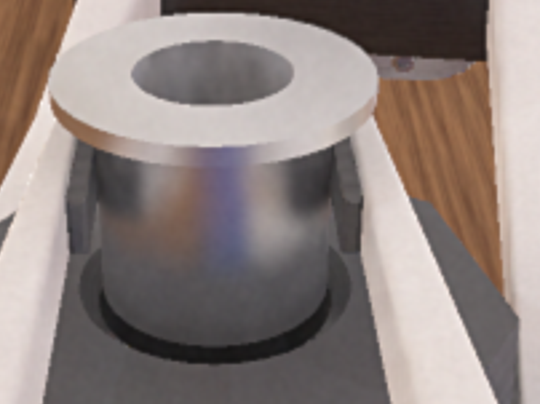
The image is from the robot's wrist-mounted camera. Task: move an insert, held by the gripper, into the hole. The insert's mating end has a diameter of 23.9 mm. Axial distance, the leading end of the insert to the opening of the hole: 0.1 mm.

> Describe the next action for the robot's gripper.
It's lined up and straight, so slide it straight in.
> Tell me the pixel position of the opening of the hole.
[214, 279]
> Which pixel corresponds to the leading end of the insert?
[214, 277]
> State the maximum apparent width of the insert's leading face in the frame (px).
223
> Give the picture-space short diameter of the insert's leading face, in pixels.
126
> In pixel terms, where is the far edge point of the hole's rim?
[214, 218]
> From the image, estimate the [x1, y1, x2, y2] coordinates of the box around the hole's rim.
[99, 218, 331, 351]
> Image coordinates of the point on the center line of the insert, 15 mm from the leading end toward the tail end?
[213, 152]
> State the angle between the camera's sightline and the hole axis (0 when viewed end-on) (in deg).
56
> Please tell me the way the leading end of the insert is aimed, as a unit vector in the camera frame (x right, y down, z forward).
[0.02, 0.91, 0.41]
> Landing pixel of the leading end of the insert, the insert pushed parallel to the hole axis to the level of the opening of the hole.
[214, 278]
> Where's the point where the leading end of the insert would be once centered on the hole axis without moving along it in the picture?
[214, 277]
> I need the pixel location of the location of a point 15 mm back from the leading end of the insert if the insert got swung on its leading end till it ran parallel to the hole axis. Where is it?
[213, 152]
